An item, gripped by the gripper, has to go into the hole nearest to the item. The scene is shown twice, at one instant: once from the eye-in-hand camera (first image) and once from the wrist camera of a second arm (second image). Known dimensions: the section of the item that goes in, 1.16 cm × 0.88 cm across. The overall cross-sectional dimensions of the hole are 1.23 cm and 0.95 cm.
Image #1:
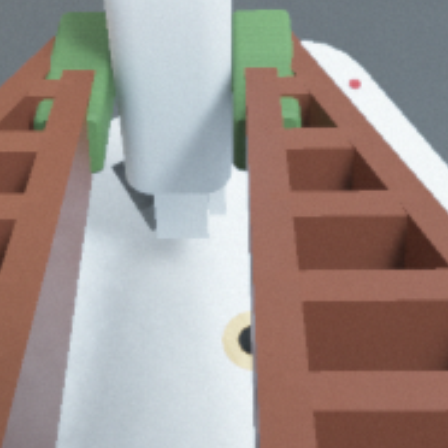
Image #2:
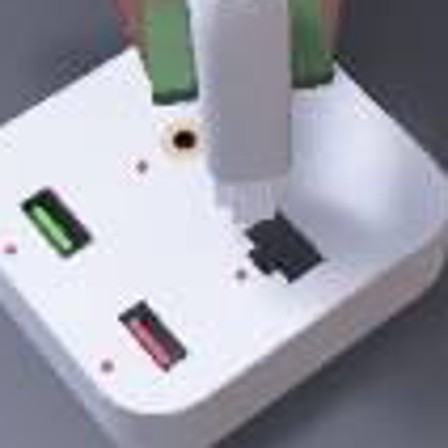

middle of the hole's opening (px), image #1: (153, 186)
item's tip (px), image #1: (184, 200)
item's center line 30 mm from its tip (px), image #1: (175, 57)
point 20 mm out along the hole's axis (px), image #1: (145, 100)
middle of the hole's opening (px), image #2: (284, 246)
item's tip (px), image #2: (248, 191)
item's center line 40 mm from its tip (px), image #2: (238, 30)
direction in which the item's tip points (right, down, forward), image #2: [0.02, 0.59, 0.81]
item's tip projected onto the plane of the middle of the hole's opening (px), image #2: (250, 215)
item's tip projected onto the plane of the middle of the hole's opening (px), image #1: (186, 227)

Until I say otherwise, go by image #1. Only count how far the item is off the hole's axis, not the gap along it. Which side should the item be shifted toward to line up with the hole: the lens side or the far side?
the far side

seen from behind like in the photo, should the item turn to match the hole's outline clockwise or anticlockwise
anticlockwise

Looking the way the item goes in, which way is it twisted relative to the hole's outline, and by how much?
Clockwise, 31°

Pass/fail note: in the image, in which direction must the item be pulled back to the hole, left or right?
Left

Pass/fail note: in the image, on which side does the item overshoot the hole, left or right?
Right

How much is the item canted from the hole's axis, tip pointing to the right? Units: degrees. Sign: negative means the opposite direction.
0
